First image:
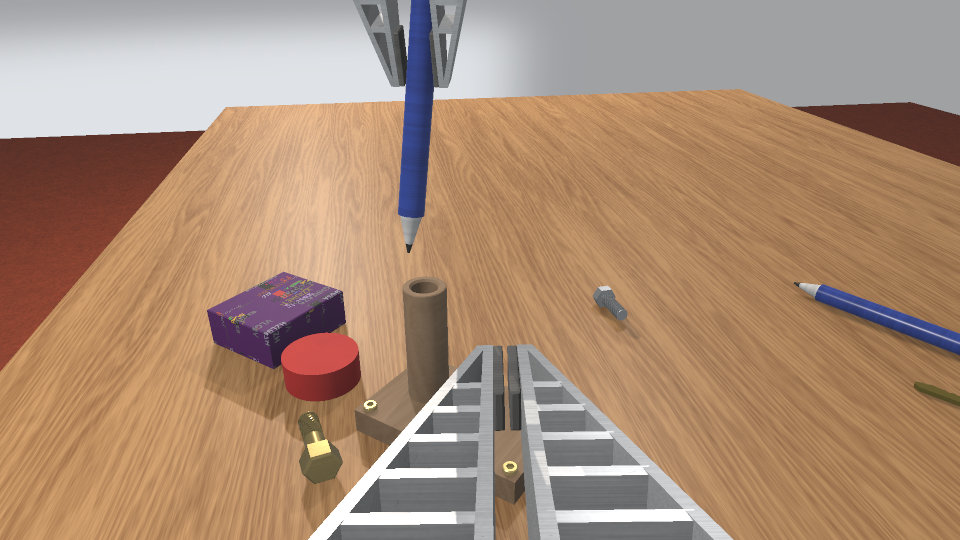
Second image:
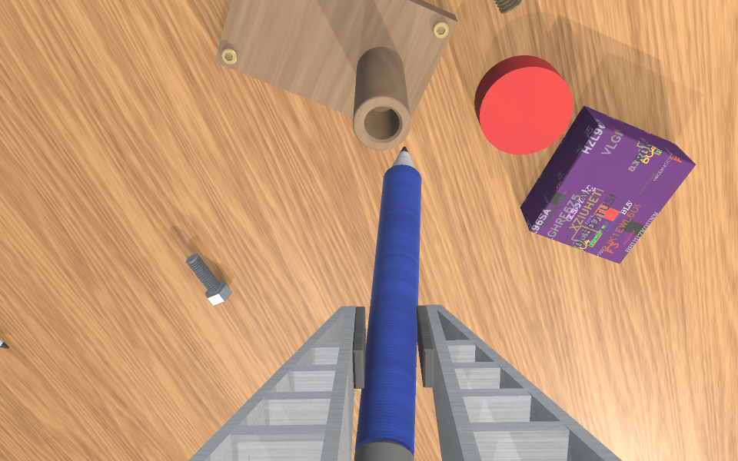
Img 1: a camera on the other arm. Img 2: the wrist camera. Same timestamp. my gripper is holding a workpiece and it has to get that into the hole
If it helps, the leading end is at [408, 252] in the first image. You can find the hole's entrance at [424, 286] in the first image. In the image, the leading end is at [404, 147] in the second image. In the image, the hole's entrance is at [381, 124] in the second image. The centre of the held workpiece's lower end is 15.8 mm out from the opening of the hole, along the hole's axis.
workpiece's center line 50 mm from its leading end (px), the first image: [416, 143]
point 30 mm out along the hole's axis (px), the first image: [422, 226]
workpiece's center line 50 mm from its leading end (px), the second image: [397, 250]
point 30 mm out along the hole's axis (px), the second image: [383, 161]
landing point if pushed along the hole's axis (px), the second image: [402, 129]
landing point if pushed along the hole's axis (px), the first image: [410, 283]

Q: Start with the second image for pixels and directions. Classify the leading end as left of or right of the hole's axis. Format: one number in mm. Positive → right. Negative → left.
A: +7

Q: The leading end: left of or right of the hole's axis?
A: right

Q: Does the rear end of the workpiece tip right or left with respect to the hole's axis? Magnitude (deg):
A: left, 5°

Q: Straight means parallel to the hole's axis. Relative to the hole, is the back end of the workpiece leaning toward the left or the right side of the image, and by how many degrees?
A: Toward the left side, 5 degrees

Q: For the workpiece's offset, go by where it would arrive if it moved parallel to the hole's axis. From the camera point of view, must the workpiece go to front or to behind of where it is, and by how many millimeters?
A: To front, 2 mm

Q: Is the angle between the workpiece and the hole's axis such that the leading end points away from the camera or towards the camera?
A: towards

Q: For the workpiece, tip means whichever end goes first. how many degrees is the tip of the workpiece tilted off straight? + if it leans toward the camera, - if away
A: +9°
